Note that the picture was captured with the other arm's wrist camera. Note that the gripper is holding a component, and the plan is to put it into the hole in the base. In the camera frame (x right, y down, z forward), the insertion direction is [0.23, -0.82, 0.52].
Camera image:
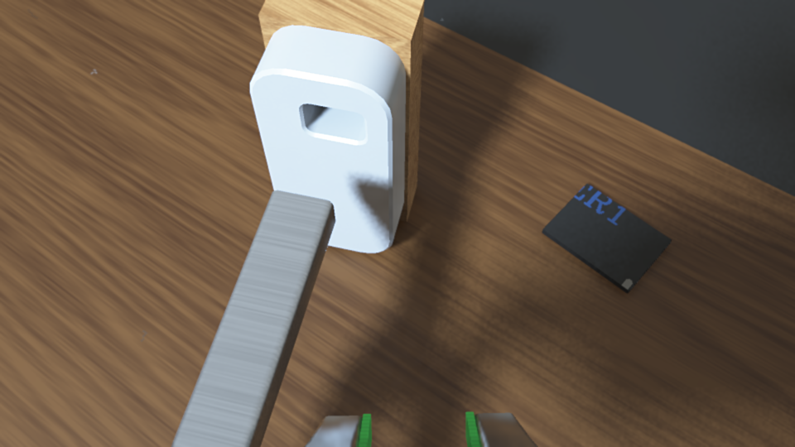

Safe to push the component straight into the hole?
Yes. It's lined up and straight, so push it straight in.
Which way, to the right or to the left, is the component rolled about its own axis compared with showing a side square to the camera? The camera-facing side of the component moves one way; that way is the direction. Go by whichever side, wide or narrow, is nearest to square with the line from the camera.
Left
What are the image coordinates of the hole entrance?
(333, 124)
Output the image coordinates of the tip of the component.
(304, 206)
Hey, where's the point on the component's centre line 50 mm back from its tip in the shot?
(225, 421)
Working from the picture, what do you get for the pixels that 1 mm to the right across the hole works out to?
4.2
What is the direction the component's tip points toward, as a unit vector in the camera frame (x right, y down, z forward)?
[0.23, -0.82, 0.52]
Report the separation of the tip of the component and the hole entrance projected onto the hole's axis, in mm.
24.4 mm
